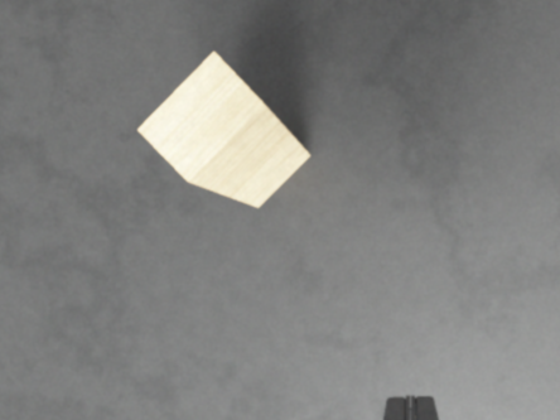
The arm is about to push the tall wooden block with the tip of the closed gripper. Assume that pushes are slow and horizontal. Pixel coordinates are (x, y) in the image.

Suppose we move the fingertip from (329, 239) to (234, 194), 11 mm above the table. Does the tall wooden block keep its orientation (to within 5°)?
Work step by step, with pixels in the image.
In the image, it goes mostly left.
The center of mass is at (240, 145). Projected to the push's height, it's at (261, 160).
The push's line passes below the center of mass.
Pushing left, below the center of mass, turns it clockwise.
Answer: No.
